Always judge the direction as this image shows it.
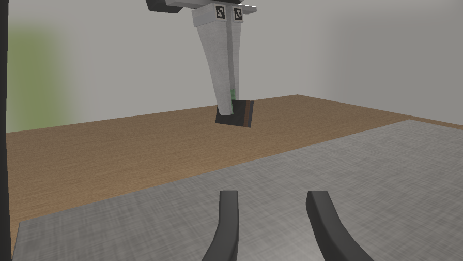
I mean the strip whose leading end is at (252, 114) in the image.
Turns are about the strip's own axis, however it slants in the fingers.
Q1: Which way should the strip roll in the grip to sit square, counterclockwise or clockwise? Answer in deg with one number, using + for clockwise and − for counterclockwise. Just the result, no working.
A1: -16
